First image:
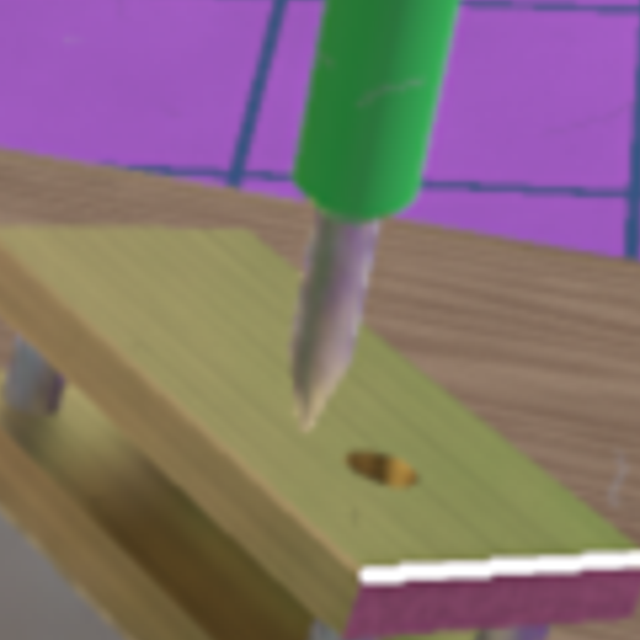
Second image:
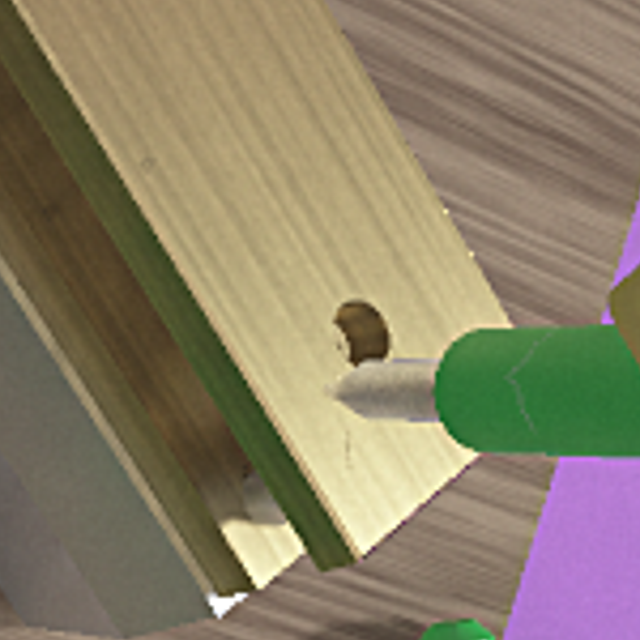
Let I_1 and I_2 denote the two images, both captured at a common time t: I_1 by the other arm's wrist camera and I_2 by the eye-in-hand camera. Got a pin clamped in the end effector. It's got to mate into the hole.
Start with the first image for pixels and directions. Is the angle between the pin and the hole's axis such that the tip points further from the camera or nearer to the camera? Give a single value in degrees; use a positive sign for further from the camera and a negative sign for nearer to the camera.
14
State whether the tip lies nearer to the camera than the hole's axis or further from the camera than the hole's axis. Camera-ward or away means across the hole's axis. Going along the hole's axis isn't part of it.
nearer
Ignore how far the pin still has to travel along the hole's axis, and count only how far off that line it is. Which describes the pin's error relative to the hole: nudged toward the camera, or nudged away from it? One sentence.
It's nudged toward the camera.
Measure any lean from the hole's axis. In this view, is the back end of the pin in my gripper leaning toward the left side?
Yes
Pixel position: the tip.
x=304, y=429
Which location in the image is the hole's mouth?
x=381, y=468
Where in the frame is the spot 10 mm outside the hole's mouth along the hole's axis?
x=421, y=347
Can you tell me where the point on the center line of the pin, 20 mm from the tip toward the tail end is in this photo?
x=351, y=194
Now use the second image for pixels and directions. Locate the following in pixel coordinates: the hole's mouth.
x=361, y=334
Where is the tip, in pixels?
x=326, y=389
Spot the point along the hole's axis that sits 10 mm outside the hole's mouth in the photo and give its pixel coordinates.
x=443, y=304
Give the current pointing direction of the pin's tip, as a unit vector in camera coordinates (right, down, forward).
[-0.68, 0.00, 0.74]
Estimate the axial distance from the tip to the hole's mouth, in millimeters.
4.1
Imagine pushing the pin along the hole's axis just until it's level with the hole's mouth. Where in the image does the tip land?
x=293, y=401
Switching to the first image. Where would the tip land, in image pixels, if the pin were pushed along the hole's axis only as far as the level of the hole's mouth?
x=288, y=479
